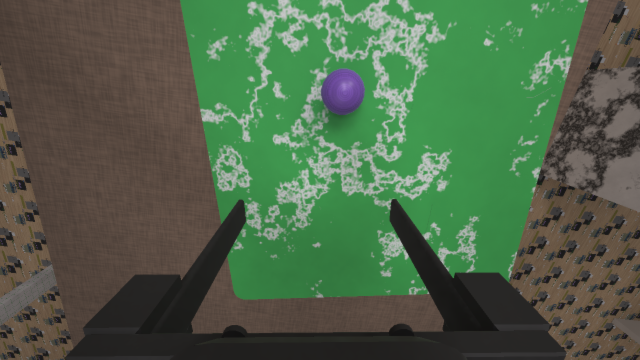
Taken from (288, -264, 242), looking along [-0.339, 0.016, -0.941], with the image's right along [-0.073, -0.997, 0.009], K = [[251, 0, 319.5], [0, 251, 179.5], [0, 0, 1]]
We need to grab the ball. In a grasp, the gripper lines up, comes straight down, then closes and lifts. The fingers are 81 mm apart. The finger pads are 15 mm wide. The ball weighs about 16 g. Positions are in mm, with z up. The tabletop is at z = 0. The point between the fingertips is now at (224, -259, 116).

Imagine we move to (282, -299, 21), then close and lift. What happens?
It's held firmly, and lifts cleanly.

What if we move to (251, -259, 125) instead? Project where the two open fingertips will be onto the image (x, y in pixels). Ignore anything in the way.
(230, 169) and (396, 168)

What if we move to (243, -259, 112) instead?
(241, 176) and (388, 175)
